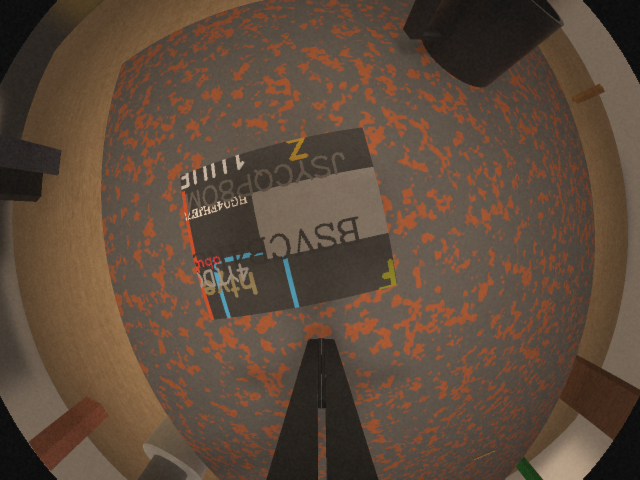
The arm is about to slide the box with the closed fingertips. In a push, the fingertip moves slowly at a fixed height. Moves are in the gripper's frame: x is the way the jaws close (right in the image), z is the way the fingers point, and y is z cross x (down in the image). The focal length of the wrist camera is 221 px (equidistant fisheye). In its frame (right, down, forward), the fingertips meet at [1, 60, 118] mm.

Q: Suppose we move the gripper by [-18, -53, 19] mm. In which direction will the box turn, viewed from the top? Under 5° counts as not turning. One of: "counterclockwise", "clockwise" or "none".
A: clockwise
